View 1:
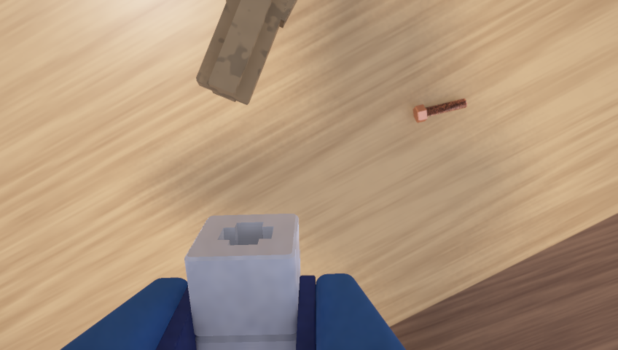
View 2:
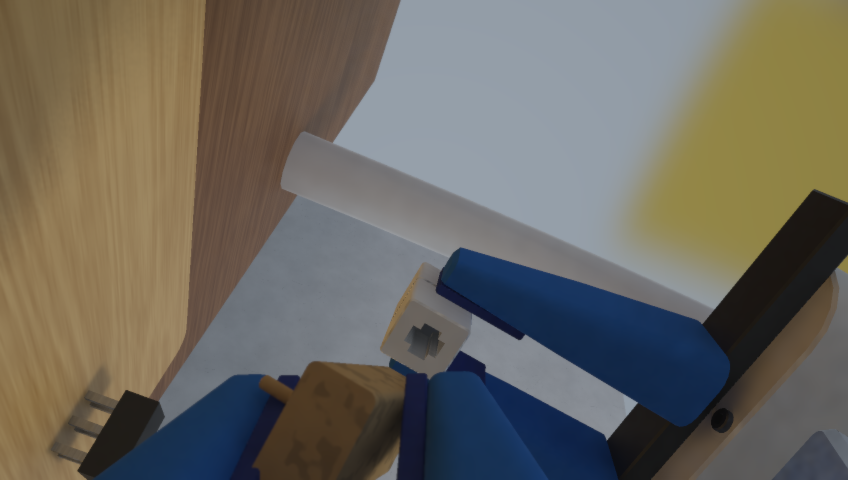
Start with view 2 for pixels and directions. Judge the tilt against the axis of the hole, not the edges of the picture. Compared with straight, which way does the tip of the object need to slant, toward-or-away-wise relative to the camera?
Toward the camera
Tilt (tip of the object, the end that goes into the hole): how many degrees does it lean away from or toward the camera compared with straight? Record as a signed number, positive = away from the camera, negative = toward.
28°
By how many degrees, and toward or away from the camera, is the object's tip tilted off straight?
28 degrees, away from the camera.
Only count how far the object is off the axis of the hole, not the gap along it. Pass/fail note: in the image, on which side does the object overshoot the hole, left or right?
Right
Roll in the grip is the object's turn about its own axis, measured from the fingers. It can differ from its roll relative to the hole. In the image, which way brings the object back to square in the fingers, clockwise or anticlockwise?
anticlockwise
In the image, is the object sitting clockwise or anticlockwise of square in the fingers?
clockwise
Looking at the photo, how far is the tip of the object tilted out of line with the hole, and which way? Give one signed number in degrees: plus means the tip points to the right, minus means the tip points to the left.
11°
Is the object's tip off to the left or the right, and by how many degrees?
The right, 11°
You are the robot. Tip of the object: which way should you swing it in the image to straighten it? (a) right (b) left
b
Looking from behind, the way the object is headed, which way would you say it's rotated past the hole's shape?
Counterclockwise.
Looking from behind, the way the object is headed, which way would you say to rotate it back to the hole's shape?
Clockwise.
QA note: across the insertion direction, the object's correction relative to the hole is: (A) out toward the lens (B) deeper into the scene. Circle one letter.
A
